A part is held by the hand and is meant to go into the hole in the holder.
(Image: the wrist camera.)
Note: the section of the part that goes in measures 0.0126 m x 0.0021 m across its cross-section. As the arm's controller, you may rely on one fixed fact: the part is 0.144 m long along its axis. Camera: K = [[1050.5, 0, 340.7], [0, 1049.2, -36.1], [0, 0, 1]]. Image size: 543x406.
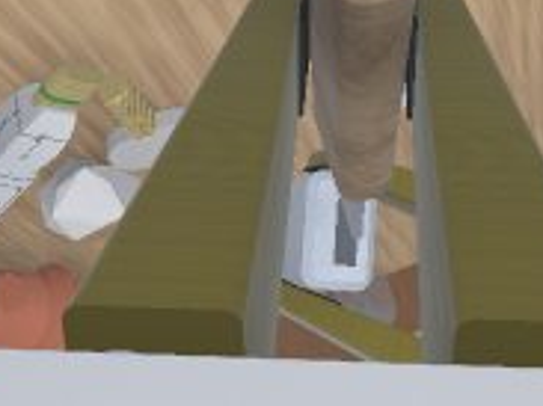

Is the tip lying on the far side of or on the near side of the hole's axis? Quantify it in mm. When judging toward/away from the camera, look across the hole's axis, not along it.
near side, 1 mm
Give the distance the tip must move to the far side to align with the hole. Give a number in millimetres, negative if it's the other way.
1
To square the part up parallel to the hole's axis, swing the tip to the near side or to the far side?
near side
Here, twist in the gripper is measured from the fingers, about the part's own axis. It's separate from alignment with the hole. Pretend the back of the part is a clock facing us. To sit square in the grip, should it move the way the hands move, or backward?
It should move the way the hands move, 19°.
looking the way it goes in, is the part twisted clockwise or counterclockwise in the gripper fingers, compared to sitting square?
counterclockwise
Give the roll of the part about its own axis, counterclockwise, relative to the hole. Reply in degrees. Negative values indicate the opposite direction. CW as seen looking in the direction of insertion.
19
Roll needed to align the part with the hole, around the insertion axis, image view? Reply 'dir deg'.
cw 19
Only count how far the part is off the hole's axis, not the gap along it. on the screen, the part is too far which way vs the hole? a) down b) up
b
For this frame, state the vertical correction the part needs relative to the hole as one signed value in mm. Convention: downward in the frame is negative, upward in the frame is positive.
-2 mm
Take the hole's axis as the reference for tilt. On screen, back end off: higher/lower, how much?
Higher, 15°
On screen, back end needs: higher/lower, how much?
Lower, 15°
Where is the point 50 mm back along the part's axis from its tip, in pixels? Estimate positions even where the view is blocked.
(351, 157)
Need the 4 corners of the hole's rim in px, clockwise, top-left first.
(337, 198), (359, 200), (356, 266), (333, 264)
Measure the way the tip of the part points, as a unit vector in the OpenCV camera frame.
[0.00, 0.49, 0.87]
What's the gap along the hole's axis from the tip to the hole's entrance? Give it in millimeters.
Unclear from this far: roughly 0 to 25 mm. A closer look would help.
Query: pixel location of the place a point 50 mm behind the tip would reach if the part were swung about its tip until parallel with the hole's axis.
(416, 217)
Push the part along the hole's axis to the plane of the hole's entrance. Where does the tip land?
(342, 224)
